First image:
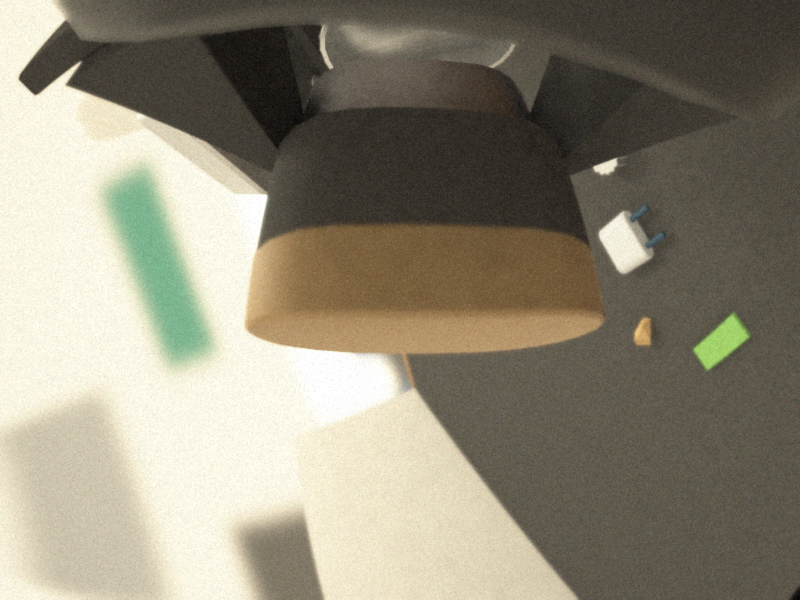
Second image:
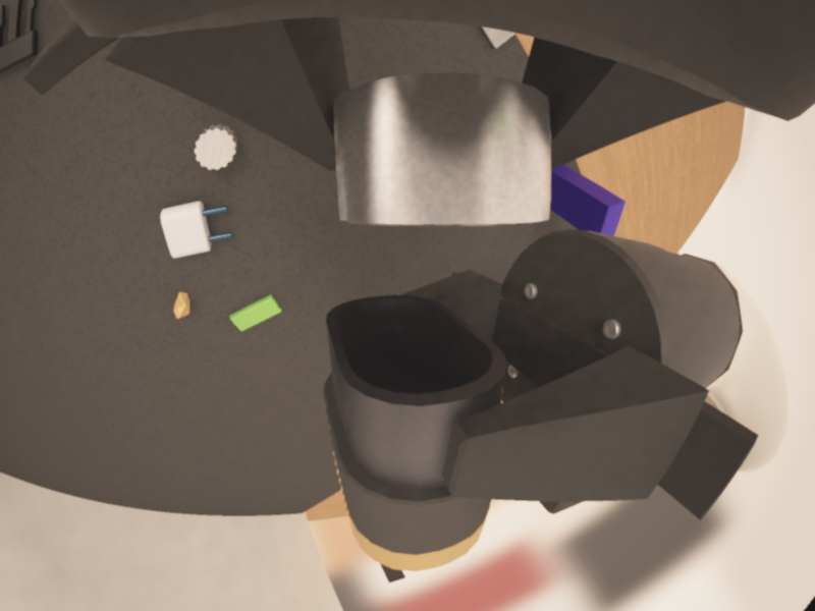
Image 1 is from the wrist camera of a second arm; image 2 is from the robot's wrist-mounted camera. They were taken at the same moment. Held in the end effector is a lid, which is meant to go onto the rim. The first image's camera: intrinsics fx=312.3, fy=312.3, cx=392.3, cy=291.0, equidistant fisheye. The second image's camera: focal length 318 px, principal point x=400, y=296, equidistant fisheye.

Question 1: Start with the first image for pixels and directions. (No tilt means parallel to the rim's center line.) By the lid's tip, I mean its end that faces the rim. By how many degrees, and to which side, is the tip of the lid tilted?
2° to the right
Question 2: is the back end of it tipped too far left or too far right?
left
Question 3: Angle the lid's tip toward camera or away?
away
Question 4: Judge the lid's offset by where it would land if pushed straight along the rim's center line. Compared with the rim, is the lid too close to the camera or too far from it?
Too close
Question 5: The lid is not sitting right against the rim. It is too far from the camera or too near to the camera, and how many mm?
Too near to the camera, by 8.3 mm.
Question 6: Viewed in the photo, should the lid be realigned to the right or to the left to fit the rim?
Left
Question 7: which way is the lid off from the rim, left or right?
right
